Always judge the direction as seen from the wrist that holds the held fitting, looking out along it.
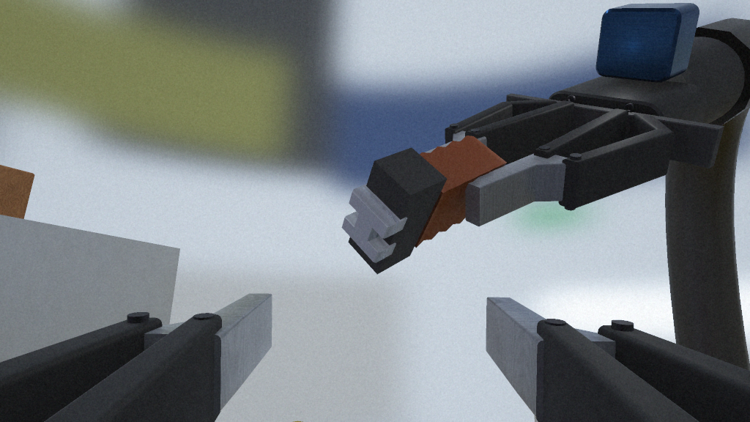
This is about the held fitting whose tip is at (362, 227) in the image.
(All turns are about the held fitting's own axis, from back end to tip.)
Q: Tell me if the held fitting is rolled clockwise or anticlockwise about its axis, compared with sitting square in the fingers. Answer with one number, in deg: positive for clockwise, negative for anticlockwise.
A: -26
